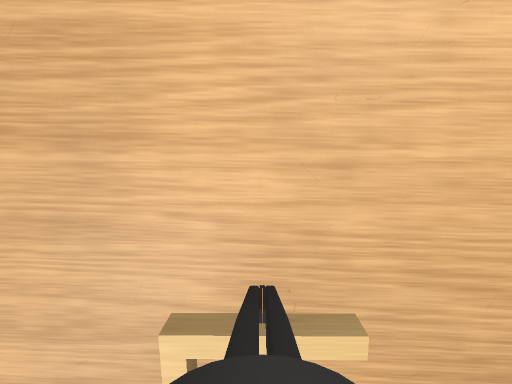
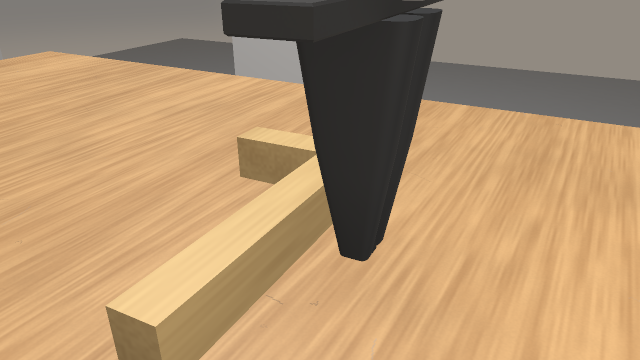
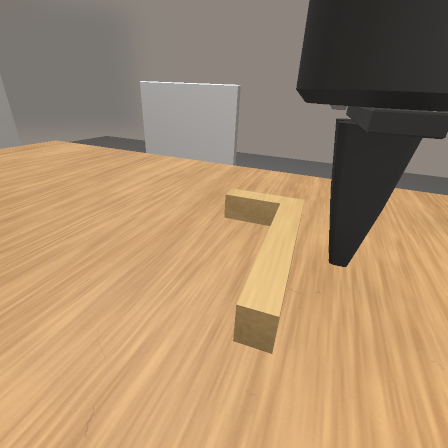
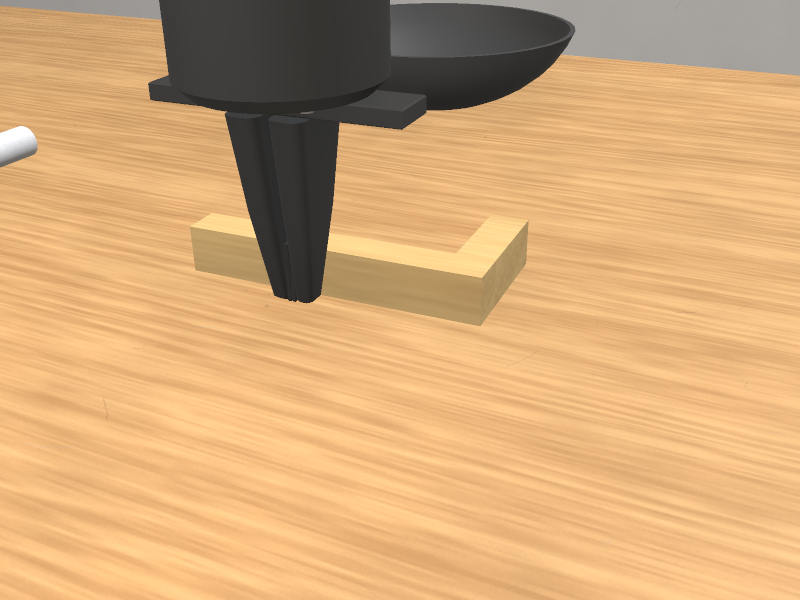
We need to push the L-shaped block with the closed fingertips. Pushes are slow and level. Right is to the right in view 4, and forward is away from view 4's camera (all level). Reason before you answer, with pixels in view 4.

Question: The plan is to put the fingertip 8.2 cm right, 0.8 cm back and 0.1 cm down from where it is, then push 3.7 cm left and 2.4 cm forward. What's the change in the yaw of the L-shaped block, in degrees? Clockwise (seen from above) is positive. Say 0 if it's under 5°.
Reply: Center of mass: [376, 264]
Path: [539, 308] to [426, 278]
The line of the push goes through the center of mass.
That leaves almost no lever to turn it.
Answer: 0
